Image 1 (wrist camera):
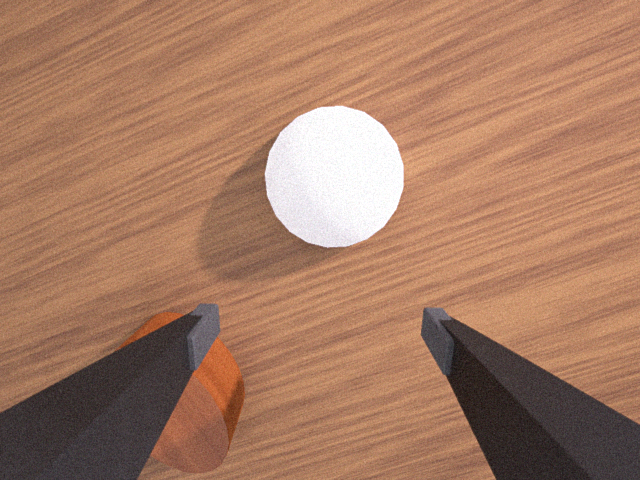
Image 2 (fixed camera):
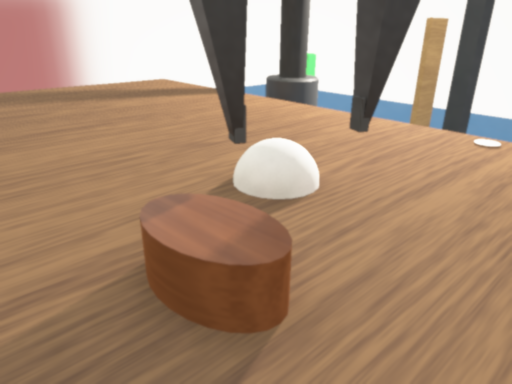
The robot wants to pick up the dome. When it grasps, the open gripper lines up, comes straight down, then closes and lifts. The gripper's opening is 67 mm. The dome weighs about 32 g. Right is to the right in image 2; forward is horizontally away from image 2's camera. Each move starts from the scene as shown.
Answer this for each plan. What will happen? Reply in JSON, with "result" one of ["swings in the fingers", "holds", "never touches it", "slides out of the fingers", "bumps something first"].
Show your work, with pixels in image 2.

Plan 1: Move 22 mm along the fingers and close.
Open fingertips: (243, 179) and (349, 166)
Their height above the table: 22 mm
Way in: clear.
Between the pads: nothing. They close 20 mm to the side of it.
Answer: {"result": "never touches it"}

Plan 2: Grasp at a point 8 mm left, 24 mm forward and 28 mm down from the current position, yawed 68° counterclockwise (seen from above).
Open fingertips: (283, 189) and (280, 153)
Their height above the table: 16 mm
Way in: a finger hits the dome at (276, 140).
Answer: {"result": "bumps something first"}
